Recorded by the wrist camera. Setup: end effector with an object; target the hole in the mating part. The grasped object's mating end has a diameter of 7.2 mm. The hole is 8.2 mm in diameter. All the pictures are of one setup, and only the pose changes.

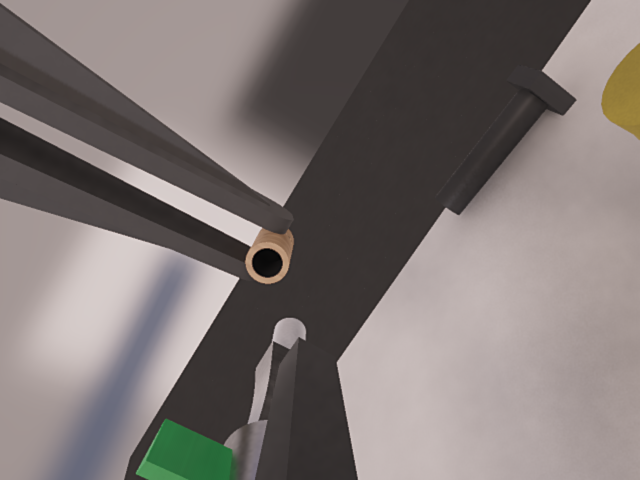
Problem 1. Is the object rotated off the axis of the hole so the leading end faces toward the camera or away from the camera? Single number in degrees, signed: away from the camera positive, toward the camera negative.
-3
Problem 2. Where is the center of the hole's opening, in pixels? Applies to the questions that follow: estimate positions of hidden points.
(267, 263)

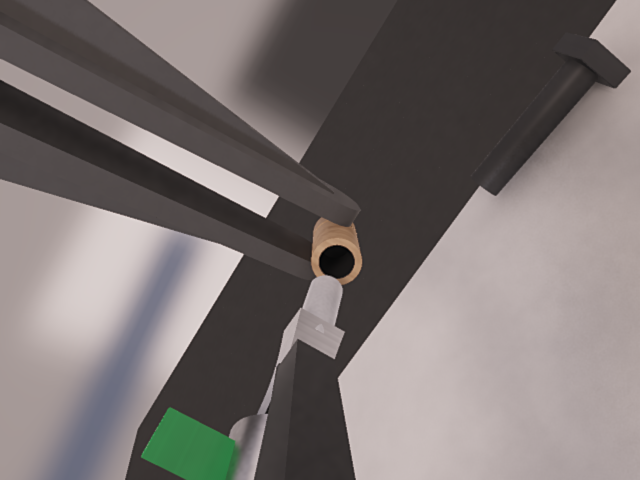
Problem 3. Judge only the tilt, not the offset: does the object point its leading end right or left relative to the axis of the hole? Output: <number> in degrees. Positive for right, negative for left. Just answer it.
+11
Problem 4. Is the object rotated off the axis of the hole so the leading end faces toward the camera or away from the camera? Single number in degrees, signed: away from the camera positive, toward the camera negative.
-13
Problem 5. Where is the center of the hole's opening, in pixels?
(336, 262)

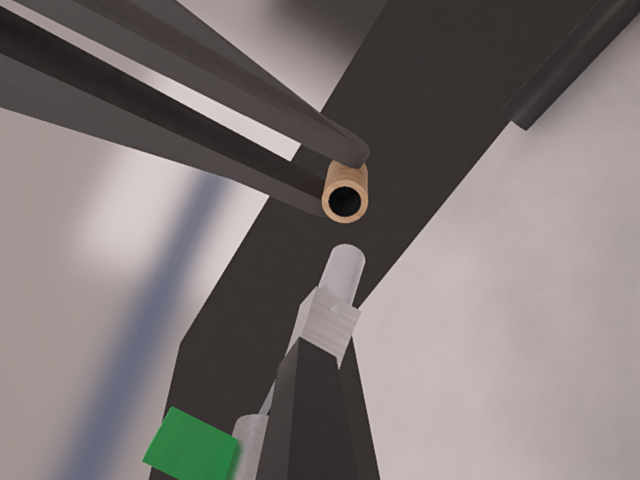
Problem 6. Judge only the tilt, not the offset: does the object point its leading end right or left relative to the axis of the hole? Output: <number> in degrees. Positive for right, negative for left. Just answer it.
+11
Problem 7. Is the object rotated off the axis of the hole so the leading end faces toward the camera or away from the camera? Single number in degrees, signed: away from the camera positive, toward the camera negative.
-18
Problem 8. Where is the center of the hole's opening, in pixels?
(344, 201)

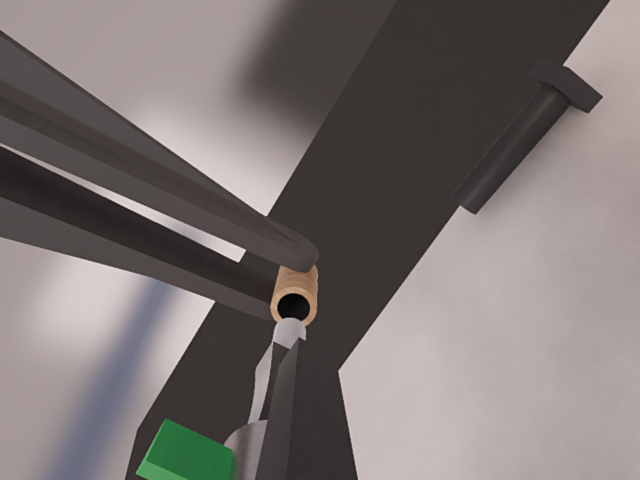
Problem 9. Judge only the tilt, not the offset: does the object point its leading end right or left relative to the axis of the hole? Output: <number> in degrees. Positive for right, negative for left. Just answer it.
0
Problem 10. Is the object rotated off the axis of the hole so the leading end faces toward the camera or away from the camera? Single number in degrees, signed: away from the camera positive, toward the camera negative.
0
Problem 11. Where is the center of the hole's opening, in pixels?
(293, 308)

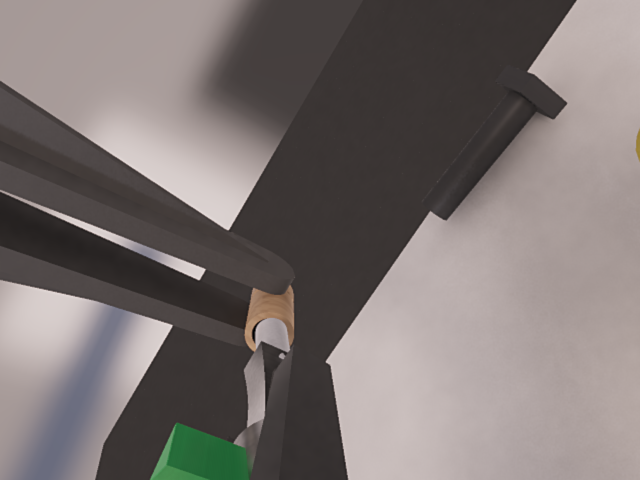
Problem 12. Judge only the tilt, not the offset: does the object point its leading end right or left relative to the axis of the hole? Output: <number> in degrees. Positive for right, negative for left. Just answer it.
-4
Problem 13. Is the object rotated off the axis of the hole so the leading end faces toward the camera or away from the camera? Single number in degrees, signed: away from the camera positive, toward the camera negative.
+1
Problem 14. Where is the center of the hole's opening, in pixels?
(269, 334)
